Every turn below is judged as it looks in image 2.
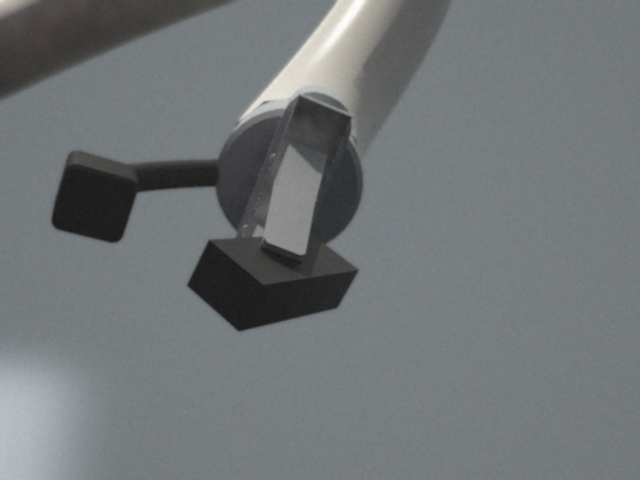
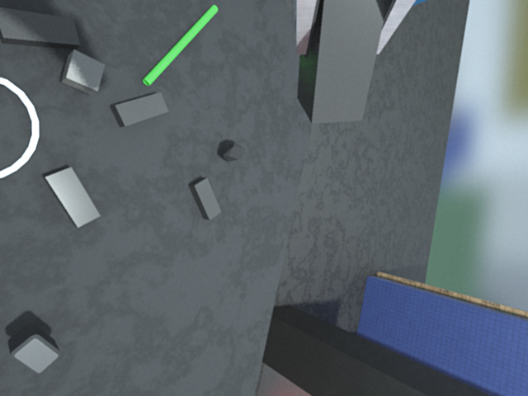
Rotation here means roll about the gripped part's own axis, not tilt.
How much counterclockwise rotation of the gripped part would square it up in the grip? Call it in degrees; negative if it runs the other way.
-5.4
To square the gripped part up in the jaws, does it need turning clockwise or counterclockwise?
clockwise
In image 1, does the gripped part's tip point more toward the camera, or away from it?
toward
